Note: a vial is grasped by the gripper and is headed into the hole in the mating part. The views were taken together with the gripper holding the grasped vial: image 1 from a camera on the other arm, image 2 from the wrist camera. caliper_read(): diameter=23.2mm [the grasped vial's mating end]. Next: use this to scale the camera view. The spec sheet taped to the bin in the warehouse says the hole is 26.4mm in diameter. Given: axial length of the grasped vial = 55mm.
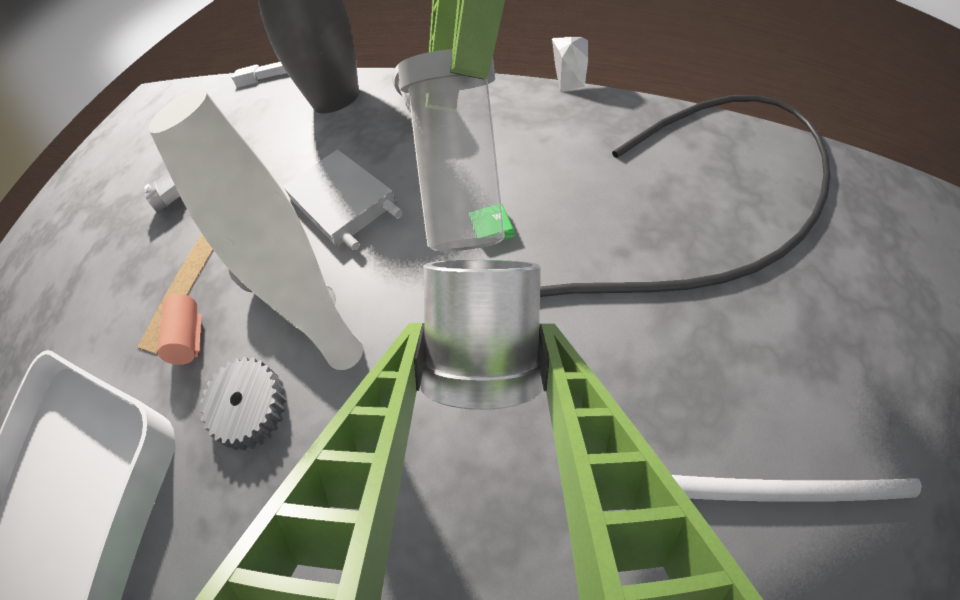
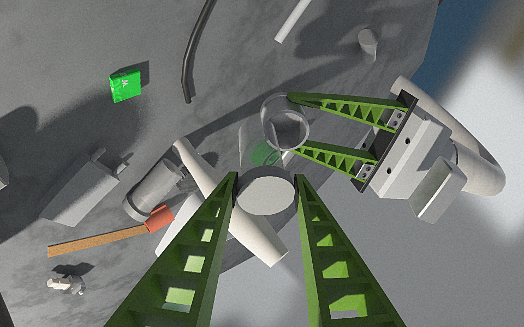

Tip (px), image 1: [466, 244]
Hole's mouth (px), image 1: [482, 264]
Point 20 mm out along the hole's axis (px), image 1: [482, 187]
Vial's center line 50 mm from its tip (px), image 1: [447, 78]
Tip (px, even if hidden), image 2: [256, 132]
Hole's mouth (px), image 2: [286, 131]
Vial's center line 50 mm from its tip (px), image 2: [265, 189]
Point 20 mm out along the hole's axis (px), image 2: [290, 146]
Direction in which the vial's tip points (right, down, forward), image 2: [-0.10, -0.65, 0.75]
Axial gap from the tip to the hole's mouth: 0.4 cm
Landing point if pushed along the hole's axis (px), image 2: [256, 129]
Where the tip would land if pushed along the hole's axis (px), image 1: [466, 258]

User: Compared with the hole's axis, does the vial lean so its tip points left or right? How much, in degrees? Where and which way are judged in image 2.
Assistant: Left, 3°

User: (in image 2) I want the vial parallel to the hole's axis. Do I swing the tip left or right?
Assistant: Right

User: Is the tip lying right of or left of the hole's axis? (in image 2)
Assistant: Left

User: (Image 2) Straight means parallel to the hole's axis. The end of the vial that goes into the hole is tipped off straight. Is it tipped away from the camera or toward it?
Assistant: toward

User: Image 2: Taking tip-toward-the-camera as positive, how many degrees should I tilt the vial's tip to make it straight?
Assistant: -9 degrees

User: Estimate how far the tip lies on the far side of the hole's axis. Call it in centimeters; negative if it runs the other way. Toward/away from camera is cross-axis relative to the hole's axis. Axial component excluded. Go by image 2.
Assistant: -0.5

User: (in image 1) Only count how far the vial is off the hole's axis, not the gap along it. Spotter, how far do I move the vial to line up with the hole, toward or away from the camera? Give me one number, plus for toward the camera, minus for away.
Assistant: +19 mm

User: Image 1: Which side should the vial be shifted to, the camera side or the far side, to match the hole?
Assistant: The camera side, 19 mm.
